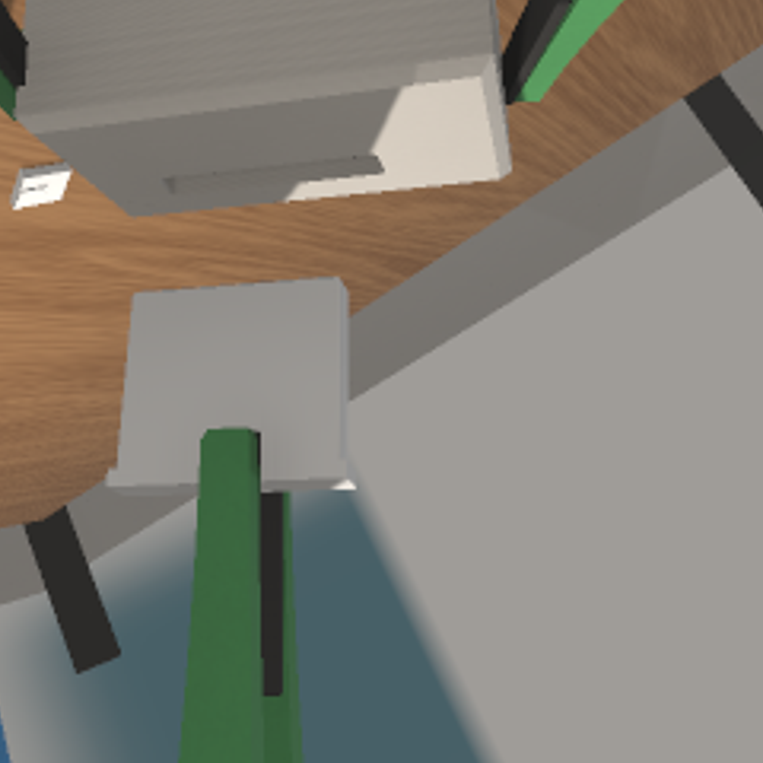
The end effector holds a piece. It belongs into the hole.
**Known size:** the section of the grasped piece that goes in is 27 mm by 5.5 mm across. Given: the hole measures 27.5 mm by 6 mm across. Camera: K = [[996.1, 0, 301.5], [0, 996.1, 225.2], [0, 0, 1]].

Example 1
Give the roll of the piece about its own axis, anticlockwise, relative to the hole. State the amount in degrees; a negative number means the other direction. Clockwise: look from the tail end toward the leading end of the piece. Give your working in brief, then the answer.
Across its leading end, its midline runs from [139, 299] to [344, 283]
Matched to the hole, that would run from [140, 300] to [343, 282]
So it's rolled about 1° clockwise
So: -1
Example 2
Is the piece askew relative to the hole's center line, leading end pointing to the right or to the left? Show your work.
Leading end at [239, 291]
10 mm back along its center line: [236, 367]
If it were straight, that would be at [238, 369]
The difference has a component of 2.2 px to the left
At about 8.16 px/mm, that's 2.2 / 8.16 = 0.3 mm
Its tail end leans asin(0.3 / 10) = 2° that way, so its leading end points to the right
So: right
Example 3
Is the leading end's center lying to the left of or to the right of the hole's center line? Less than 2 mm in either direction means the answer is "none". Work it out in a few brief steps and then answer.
Leading end at [239, 291], hole at [270, 176]
Gap along the axis ≈ 12.0 mm
Pushed straight in, it lands at [240, 203]
Its miss has a component of 29.5 px to the left
Scale that way ≈ 7.91 px/mm
Offset = 29.5 / 7.91 = 3.7 mm
So: left
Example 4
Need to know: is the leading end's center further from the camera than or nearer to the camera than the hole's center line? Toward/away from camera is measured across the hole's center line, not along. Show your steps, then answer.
Leading end at [239, 291], hole at [270, 176]
Gap along the axis ≈ 12.0 mm
Pushed straight in, it lands at [240, 203]
Its miss has a component of 27.7 px further from the camera
Scale that way ≈ 3.0 px/mm
Offset = 27.7 / 3.0 = 9.2 mm
So: further
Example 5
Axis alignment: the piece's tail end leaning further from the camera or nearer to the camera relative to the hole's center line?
nearer
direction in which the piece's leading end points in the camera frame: [0.01, -0.90, 0.44]
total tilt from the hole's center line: 6 deg
